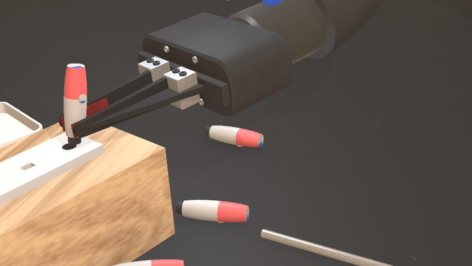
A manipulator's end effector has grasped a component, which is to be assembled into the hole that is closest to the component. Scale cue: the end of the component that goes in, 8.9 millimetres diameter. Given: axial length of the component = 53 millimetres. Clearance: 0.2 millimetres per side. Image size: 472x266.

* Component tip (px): (74, 142)
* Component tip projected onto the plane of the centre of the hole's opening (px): (75, 148)
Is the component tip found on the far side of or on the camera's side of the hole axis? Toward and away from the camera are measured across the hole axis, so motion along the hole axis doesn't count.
Camera's side
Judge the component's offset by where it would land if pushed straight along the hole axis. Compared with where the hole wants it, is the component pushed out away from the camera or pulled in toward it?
Pulled in
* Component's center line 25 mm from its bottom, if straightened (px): (68, 108)
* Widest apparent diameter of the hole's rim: 14 px
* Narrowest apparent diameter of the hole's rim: 6 px
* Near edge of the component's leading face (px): (75, 144)
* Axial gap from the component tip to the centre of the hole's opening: 5 mm
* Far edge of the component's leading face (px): (74, 140)
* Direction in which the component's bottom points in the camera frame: [-0.07, 0.94, 0.33]
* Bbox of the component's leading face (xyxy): [68, 140, 80, 144]
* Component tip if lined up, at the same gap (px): (68, 140)
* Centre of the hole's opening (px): (69, 146)
